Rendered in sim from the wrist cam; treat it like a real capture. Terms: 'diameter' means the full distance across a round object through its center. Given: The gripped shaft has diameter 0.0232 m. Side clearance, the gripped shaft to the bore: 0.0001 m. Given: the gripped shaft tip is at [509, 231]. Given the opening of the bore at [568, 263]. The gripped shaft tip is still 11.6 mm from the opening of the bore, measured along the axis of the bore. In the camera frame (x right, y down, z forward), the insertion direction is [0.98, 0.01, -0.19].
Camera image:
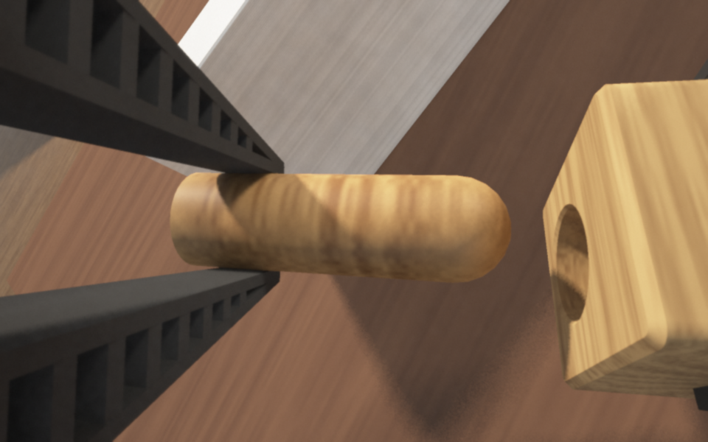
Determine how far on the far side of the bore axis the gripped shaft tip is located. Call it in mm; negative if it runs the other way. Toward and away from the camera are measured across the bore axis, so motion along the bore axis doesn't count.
-0.4

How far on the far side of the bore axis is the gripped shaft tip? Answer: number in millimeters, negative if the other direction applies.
-0.4

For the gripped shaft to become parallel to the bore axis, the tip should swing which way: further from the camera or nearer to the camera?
further

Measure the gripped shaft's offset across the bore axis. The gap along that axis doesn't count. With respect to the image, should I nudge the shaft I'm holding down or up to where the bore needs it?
down

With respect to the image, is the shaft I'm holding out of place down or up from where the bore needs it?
up

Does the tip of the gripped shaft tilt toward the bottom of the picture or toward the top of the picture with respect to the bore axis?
down

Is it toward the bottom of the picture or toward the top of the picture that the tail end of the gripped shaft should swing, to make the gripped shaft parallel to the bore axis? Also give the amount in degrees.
2° down

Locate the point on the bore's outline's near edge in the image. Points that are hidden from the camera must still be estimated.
[587, 266]

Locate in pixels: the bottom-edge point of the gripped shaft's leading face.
[509, 242]

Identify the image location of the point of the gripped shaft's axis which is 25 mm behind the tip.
[392, 226]

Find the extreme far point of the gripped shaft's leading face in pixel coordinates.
[508, 231]

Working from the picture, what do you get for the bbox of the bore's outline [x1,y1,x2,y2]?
[553, 207, 587, 321]

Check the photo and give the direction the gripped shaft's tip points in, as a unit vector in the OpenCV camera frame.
[0.97, 0.04, -0.23]

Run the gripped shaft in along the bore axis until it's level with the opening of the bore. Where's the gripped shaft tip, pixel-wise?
[568, 231]
